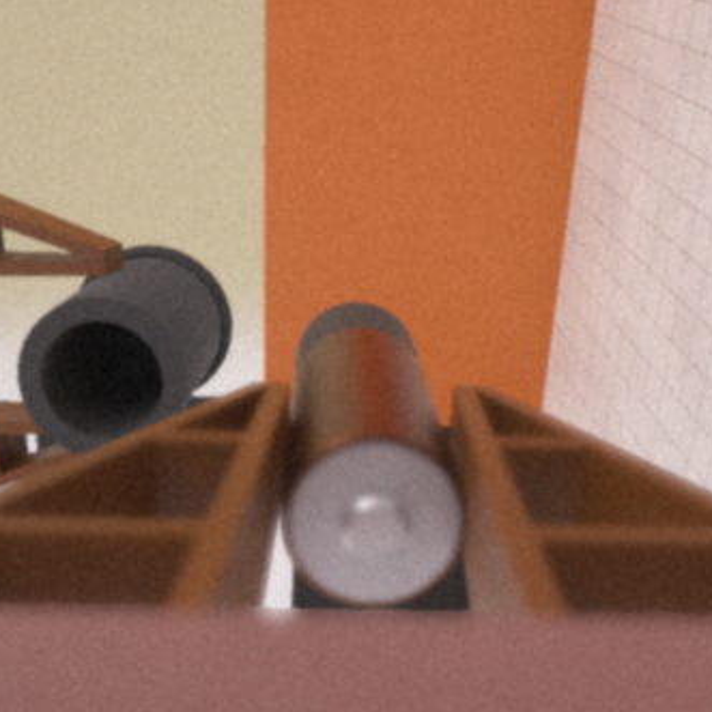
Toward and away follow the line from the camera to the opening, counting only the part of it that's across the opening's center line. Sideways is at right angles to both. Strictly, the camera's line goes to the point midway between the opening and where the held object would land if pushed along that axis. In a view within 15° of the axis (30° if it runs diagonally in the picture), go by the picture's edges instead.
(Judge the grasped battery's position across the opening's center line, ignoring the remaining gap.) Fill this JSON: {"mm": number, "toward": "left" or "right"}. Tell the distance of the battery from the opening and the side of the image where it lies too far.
{"mm": 25.7, "toward": "right"}
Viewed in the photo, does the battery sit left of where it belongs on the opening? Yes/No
No
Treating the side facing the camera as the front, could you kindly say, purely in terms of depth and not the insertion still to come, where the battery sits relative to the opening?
In front of it
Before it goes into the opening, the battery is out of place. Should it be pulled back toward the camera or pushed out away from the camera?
Pushed out
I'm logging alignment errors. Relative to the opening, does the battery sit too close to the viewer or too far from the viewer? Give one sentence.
It sits too close to the viewer.
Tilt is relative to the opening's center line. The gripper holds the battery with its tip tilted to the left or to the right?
The tip is tilted to the left.
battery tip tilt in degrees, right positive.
-2
